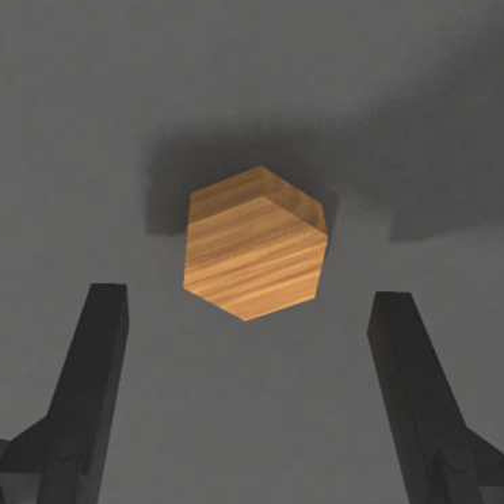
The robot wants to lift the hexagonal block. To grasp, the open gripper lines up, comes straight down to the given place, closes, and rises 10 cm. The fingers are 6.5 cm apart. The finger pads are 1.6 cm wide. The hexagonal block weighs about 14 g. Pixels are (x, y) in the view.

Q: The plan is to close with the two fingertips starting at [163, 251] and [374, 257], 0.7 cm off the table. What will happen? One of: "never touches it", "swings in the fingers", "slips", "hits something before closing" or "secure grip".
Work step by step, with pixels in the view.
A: Way in: clear.
The fingers overlap it by 1.0 cm from their tips.
Width at the pads: 3.9 cm
Once gripped, the pads press on it head-on.
Weight: about 14 g
Center of mass: [252, 245], 0.5 cm horizontally from the middle of where it's gripped
The pads can hold that.
Answer: secure grip
